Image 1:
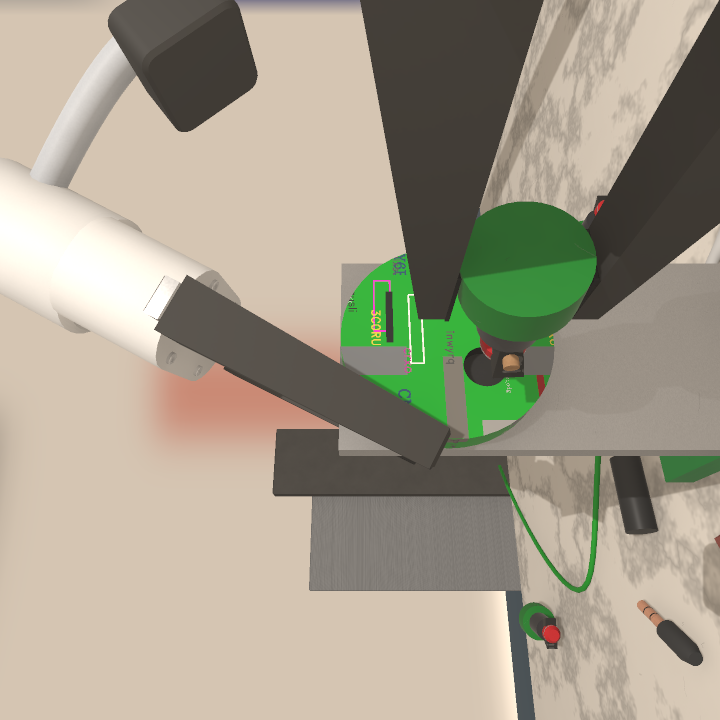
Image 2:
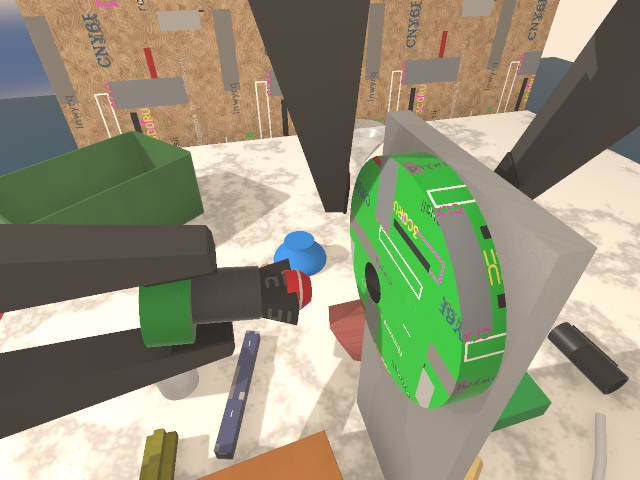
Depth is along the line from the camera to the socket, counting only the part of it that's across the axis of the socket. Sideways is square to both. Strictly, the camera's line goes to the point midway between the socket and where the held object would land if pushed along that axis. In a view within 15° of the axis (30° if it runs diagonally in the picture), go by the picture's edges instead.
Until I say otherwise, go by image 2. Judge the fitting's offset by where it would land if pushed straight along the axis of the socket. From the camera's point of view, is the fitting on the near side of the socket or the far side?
The far side.
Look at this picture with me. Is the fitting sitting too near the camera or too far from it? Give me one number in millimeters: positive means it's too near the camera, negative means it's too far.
-2.6 mm
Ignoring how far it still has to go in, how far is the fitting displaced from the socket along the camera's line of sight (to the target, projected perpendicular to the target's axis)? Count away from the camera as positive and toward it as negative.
+2.6 mm
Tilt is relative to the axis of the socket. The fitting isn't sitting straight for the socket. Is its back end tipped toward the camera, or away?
Toward
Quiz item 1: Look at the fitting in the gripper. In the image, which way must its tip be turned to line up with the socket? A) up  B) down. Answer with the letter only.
A
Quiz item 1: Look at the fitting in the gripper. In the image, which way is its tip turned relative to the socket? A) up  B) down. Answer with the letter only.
B
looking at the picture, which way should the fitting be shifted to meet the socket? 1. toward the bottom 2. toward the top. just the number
1
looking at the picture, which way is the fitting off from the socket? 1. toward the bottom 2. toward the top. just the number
2
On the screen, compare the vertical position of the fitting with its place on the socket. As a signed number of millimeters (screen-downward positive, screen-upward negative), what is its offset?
-2.3 mm
